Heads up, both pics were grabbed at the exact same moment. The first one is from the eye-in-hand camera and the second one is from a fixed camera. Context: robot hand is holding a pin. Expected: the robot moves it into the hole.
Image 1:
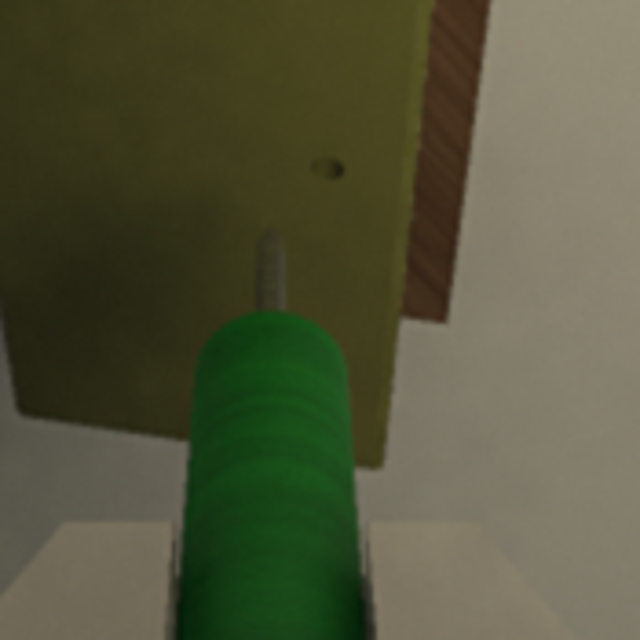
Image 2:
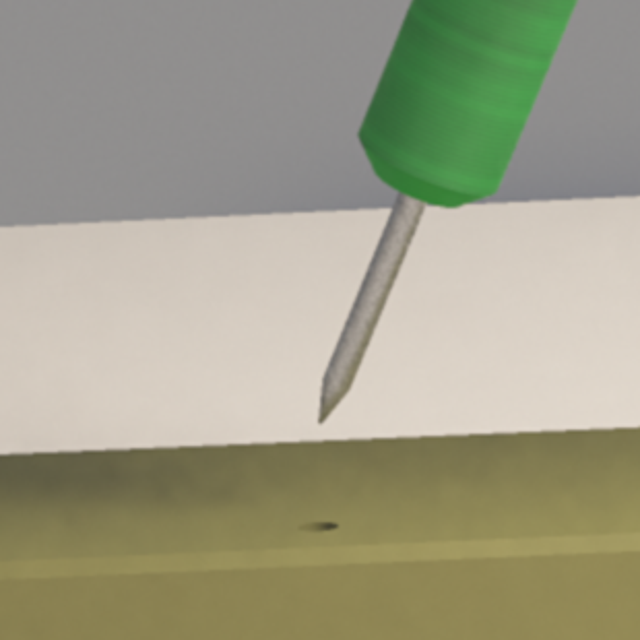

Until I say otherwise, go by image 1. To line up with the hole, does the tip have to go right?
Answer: Yes
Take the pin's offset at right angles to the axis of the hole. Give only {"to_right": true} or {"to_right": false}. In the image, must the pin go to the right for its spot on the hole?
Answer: {"to_right": true}
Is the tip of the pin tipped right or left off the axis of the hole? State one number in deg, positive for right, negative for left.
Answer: -6
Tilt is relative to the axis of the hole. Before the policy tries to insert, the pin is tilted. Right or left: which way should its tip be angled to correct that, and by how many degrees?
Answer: Right, 6 degrees
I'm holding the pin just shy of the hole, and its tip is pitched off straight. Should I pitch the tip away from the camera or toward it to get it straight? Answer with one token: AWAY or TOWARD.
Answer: TOWARD
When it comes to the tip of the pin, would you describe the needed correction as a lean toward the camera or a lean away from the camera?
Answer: Toward
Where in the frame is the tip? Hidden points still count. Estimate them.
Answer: [270, 225]
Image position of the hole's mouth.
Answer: [327, 168]
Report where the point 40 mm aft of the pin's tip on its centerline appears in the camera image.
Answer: [270, 581]
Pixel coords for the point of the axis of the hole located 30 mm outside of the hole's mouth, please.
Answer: [271, 511]
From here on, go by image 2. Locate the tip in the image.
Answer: [320, 423]
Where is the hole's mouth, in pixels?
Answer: [318, 526]
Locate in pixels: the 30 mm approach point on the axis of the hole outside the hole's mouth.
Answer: [296, 101]
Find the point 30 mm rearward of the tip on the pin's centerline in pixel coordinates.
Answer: [478, 40]
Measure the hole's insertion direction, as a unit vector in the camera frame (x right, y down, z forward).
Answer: [0.03, 0.98, 0.20]
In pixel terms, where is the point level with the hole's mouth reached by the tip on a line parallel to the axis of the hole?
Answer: [324, 514]
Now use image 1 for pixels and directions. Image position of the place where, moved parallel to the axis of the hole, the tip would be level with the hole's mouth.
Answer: [283, 160]
